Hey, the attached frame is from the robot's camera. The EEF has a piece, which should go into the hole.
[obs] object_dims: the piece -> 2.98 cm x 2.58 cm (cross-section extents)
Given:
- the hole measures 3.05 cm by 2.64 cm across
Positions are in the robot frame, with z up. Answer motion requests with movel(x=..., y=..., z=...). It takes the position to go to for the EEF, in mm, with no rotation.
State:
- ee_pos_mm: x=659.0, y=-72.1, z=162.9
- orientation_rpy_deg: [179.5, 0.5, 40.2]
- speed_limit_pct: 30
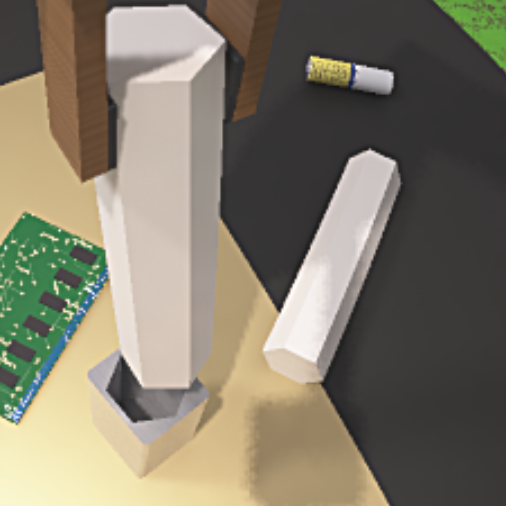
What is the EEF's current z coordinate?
162.9

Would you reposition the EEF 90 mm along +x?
movel(x=749.0, y=-72.1, z=162.9)
